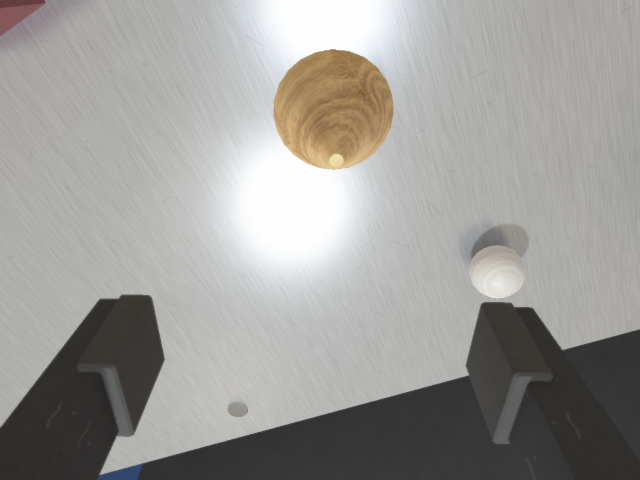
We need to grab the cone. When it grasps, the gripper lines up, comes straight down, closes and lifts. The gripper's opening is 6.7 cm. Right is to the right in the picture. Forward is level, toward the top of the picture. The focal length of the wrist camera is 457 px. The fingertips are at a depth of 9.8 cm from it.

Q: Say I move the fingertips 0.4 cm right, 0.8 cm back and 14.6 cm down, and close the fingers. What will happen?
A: It's held firmly, and lifts cleanly.

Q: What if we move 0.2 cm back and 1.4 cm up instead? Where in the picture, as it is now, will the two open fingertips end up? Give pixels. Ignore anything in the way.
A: (138, 385) and (491, 392)

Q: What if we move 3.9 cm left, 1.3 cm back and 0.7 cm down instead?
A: (16, 351) and (292, 356)

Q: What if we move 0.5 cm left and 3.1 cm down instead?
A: (175, 251) and (420, 256)

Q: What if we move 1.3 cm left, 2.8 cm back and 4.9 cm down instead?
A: (180, 295) and (379, 299)

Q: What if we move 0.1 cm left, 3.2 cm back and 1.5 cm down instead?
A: (192, 380) and (434, 384)

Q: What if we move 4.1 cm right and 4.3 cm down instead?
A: (343, 231) and (570, 236)
